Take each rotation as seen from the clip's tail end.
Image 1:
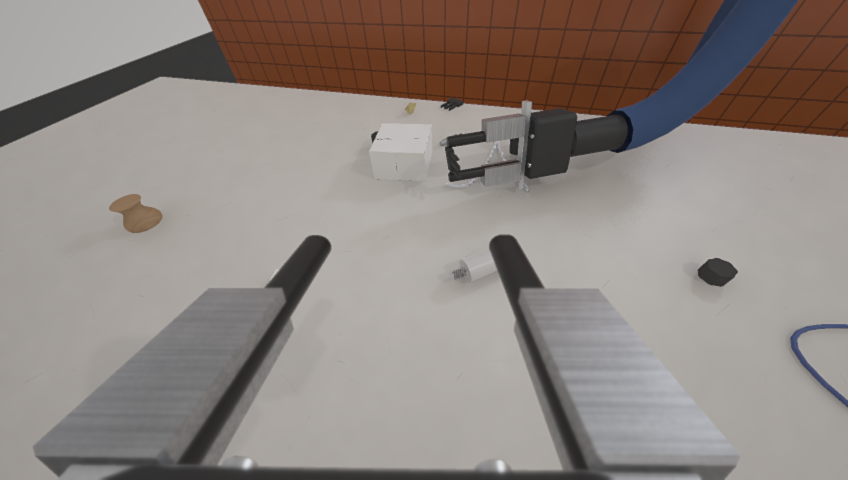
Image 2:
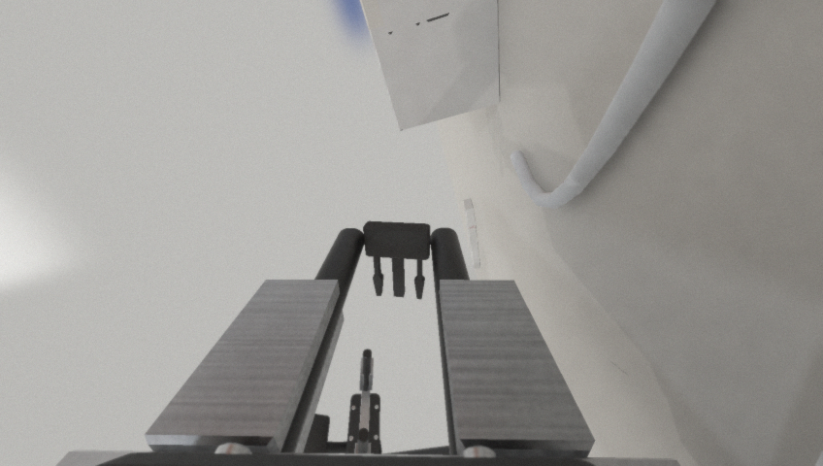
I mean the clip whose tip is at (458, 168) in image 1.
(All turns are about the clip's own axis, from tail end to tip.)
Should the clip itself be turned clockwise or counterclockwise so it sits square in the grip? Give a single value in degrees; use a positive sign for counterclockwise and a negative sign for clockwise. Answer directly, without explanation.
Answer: +7
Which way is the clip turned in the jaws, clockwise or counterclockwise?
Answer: Clockwise
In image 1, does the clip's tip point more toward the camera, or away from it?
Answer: Toward
